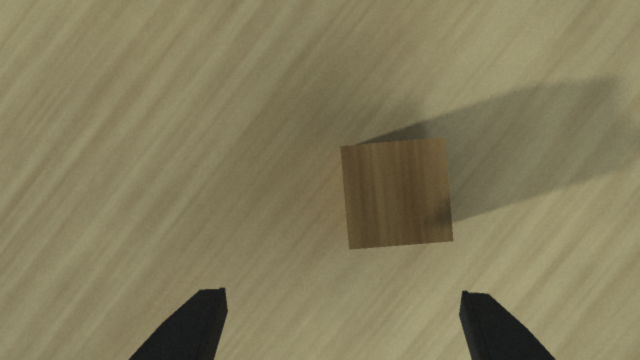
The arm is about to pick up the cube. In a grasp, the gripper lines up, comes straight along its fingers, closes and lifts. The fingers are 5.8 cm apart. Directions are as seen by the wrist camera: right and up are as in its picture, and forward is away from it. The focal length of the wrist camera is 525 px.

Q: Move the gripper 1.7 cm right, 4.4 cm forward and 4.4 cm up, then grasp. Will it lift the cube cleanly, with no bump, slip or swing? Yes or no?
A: Yes

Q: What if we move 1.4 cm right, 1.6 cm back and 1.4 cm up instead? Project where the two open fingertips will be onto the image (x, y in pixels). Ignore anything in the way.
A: (276, 253) and (543, 256)
